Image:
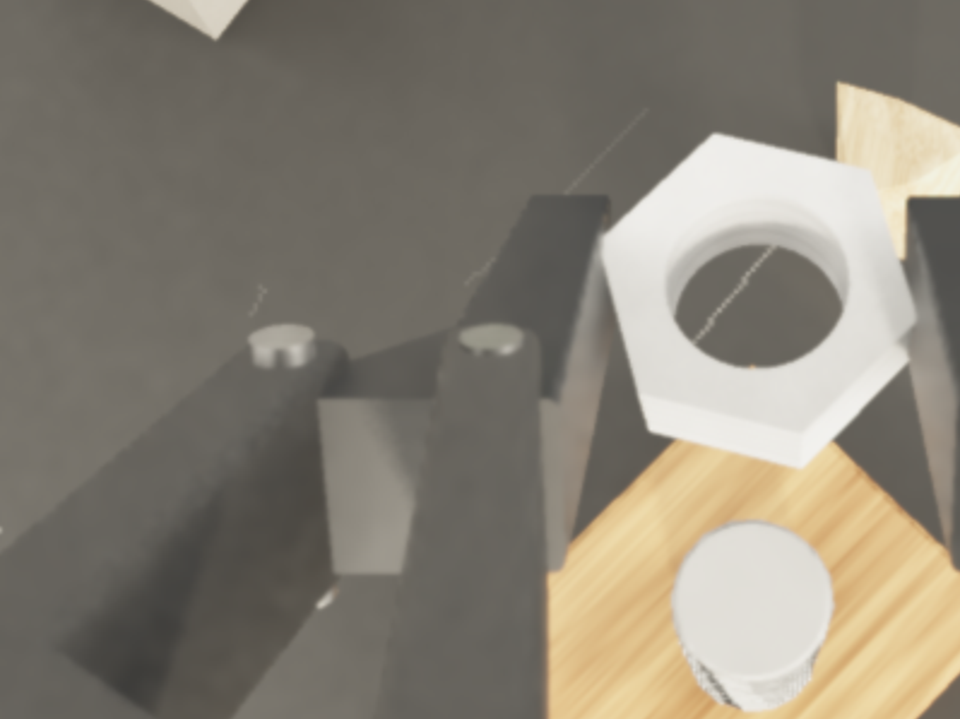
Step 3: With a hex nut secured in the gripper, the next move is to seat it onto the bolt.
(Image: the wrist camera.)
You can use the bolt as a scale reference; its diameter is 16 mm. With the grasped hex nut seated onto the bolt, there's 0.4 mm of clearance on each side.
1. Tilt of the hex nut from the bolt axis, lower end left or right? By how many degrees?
right, 1°
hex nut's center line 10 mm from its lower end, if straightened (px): (759, 295)

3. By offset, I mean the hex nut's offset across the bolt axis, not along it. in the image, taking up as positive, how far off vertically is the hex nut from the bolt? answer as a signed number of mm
+25.6 mm

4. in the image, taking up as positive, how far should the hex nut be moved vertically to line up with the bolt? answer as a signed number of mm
-25.6 mm
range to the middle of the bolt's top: 17.5 cm
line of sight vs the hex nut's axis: 17°
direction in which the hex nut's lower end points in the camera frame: [0.02, 0.32, 0.95]
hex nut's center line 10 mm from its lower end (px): (757, 292)
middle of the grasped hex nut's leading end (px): (759, 324)
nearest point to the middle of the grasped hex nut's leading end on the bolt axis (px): (751, 590)
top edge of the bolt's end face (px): (752, 524)

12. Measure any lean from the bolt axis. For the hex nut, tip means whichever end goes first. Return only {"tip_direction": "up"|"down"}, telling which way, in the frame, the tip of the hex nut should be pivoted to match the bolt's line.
{"tip_direction": "up"}

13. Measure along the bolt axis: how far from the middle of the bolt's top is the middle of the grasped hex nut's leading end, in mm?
Can't tell exactly when looking along the axis: probably 4 to 22 mm. A look from the side would settle it.
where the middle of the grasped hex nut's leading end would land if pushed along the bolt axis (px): (759, 342)
